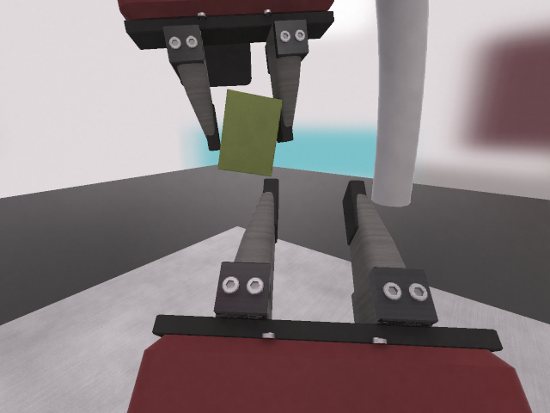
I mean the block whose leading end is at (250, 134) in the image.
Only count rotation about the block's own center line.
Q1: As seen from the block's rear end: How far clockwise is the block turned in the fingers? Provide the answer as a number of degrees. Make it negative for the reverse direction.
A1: -16
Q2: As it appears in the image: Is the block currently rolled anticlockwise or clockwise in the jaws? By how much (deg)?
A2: clockwise, 16 degrees
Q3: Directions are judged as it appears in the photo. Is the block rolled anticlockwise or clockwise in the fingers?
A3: clockwise
